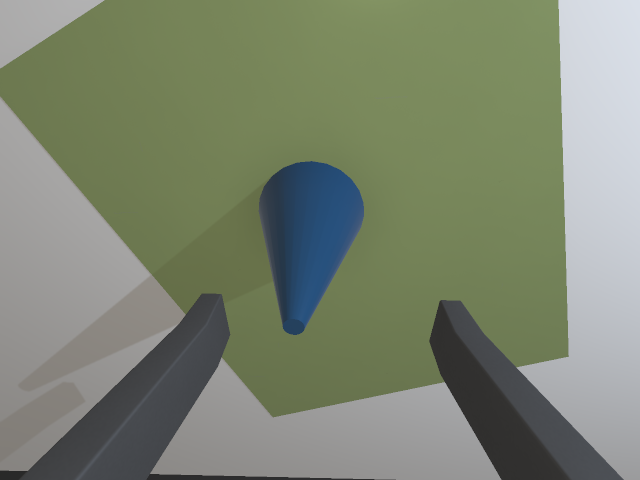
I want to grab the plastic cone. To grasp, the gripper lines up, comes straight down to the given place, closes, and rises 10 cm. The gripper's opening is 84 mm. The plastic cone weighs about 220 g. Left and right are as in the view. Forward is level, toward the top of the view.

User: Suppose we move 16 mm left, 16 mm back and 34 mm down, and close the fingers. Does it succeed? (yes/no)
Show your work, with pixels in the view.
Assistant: Open fingertips: (221, 292) and (379, 296)
Their height above the table: 95 mm
Way in: clear.
The fingers overlap it by 25 mm from their tips.
Width at the pads: 24 mm
Once gripped, the pads press on it about 15° from head-on.
Weight: about 220 g
Center of mass: (307, 234), 1 mm horizontally from the middle of where it's gripped
The pads can hold that.
Answer: yes

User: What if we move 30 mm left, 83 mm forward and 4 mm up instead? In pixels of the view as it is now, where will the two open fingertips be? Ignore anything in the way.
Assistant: (61, 91) and (381, 92)

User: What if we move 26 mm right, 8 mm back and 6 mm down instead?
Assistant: (292, 319) and (488, 325)

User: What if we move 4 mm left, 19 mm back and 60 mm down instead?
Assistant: (255, 267) and (393, 271)

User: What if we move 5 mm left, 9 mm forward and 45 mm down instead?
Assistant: (241, 240) and (403, 243)
